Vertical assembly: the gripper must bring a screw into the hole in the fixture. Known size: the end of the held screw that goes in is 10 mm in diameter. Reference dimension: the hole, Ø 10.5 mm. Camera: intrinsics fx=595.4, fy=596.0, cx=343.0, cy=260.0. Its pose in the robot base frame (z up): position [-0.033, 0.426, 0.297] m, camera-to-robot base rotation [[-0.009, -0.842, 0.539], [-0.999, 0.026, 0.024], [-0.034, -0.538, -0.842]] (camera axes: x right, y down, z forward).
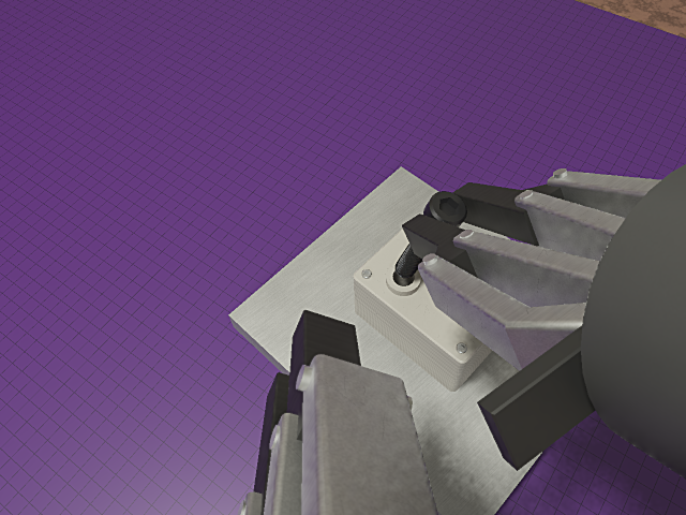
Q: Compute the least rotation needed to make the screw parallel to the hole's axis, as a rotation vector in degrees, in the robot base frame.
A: [-15, 5, 0]

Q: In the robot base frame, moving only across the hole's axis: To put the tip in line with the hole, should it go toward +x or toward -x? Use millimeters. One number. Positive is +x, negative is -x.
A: 0.1

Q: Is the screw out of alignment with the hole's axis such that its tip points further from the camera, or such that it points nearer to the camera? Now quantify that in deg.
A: 3° further

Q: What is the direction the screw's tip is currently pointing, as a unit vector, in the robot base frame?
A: [0.09, 0.26, -0.96]

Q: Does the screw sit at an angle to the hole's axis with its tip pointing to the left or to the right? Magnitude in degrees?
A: 15° left

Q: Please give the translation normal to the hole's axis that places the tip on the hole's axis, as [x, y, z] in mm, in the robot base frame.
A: [0.1, 0.0, 0.0]

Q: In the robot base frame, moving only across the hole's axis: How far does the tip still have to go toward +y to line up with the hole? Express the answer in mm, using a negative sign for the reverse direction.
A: 0.0

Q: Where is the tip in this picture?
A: (404,269)

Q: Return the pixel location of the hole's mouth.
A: (403,276)

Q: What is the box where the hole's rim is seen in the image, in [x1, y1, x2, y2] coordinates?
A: [392, 267, 414, 286]

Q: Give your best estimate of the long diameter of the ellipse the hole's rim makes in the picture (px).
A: 22

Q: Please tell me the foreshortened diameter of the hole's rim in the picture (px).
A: 19

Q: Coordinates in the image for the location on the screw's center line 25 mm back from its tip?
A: (422,243)

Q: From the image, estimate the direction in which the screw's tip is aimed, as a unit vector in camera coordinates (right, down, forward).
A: [-0.22, 0.45, 0.86]

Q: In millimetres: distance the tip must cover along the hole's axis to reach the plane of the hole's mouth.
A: 6.8 mm

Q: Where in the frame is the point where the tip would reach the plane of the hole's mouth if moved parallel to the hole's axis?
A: (403,276)

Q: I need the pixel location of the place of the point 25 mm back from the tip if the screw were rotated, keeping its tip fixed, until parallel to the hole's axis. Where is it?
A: (407,238)

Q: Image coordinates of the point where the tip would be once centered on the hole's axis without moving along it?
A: (404,269)
